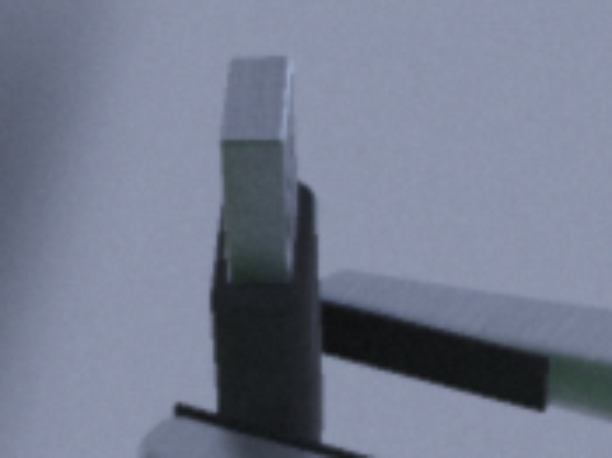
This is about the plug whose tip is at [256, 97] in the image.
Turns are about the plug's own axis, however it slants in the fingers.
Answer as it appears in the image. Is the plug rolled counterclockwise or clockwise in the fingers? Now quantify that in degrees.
counterclockwise, 26 deg
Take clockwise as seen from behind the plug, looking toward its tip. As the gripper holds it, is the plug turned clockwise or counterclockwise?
clockwise
